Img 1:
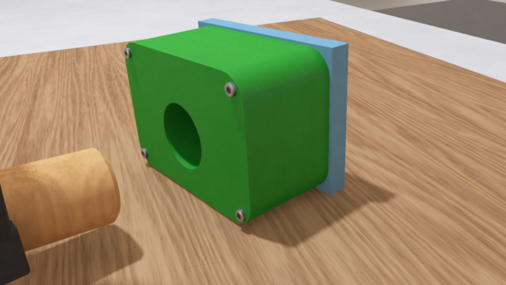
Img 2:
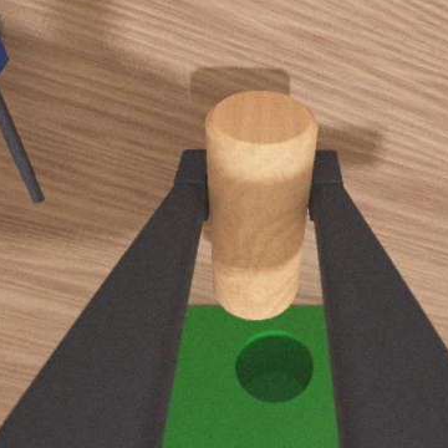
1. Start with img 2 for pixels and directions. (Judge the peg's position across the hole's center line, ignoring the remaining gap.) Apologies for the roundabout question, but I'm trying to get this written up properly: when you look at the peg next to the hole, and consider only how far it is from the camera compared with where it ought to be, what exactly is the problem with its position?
It's too far from the camera

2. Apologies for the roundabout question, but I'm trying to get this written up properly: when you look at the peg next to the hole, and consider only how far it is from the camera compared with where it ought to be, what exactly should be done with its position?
Move it closer to the camera

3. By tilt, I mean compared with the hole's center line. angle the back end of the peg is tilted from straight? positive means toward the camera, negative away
+4.5°

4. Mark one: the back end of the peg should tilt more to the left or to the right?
left

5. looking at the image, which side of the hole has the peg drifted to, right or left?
left

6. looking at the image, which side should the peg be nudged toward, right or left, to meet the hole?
right
